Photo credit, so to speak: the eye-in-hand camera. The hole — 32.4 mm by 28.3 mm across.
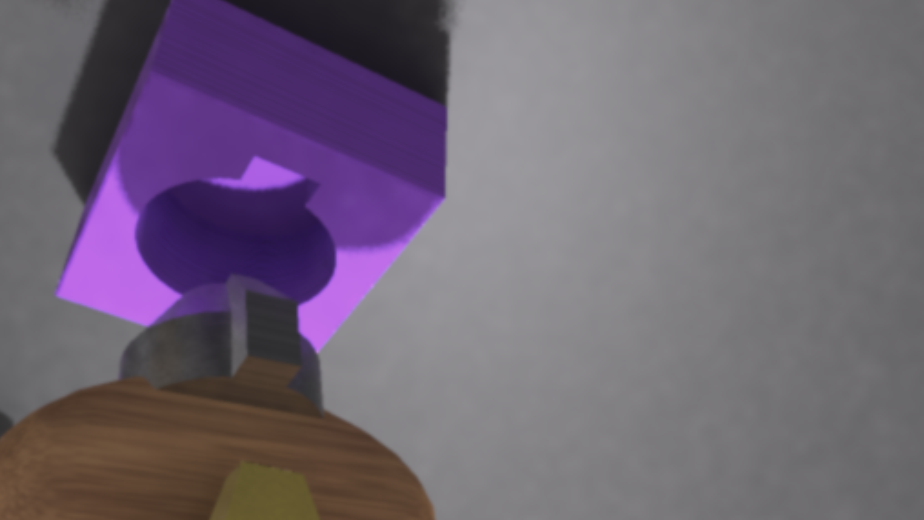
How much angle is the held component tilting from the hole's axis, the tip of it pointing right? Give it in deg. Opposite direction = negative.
-9
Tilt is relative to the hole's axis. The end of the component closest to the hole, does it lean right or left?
It leans left.
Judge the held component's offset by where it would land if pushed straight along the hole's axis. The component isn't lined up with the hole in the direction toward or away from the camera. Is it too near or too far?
Too far
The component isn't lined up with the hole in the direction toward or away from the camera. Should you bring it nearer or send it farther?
Nearer
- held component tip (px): (221, 311)
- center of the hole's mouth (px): (236, 251)
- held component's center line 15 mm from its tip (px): (221, 404)
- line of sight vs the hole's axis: 49°
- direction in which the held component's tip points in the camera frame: [-0.13, -0.80, 0.58]
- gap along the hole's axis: 9.4 mm
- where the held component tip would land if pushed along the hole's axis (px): (231, 260)
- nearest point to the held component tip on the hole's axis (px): (226, 303)
